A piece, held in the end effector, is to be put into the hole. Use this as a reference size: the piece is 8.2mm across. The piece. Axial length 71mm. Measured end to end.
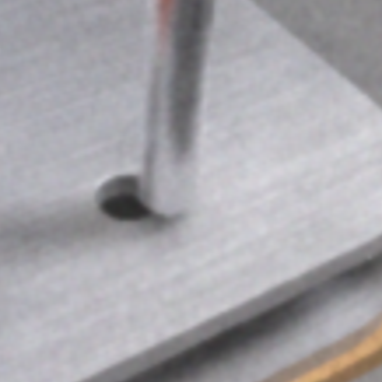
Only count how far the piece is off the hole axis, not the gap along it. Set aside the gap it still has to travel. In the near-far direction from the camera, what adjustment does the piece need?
Move it farther from the camera.

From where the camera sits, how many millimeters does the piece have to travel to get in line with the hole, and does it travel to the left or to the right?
5.5 mm, to the left

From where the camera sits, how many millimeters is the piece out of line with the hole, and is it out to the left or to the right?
5.5 mm, to the right
